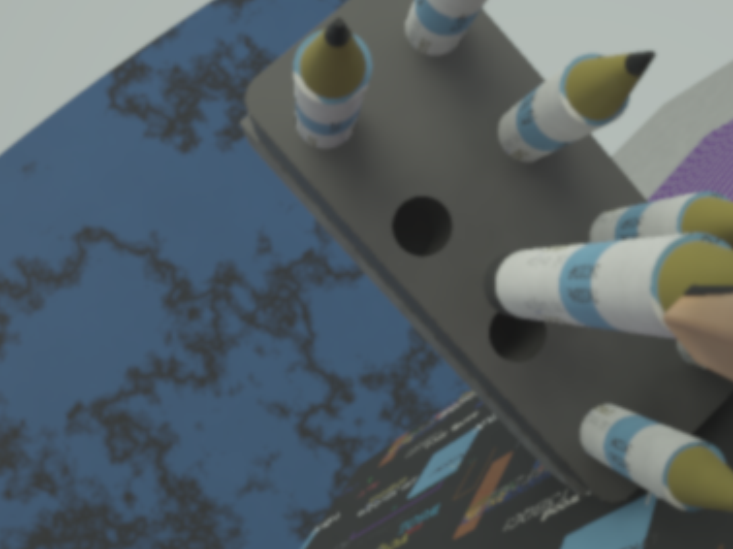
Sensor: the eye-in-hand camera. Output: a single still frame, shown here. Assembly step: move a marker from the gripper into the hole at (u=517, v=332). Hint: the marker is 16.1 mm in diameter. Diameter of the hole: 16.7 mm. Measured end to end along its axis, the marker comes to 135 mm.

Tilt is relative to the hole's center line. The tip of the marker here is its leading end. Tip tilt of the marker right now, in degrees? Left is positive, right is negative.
+3°
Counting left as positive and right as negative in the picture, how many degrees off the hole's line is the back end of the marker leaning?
-3°
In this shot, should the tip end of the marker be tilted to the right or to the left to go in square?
It should be tilted to the right.
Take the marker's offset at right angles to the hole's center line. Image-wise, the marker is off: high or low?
High
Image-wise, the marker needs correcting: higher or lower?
Lower
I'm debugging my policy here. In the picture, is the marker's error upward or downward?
Upward
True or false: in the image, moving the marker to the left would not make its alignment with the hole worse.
False
